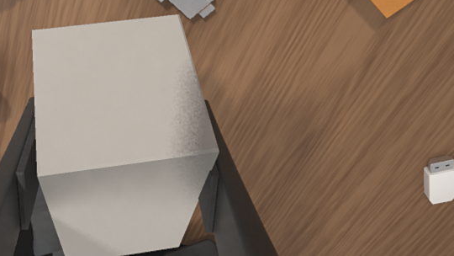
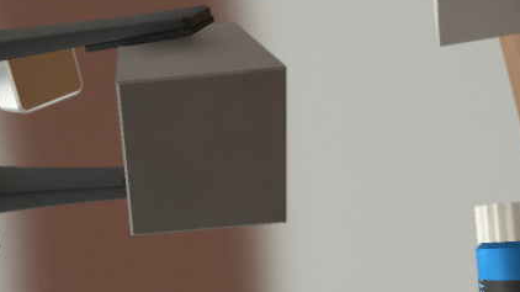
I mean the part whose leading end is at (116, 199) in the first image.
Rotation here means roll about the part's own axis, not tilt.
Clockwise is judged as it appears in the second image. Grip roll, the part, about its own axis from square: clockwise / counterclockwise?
clockwise

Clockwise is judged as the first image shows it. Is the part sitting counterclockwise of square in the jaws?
yes

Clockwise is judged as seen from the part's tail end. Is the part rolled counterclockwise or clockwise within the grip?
counterclockwise

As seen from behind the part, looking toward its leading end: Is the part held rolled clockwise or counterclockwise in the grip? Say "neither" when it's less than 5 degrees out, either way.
counterclockwise
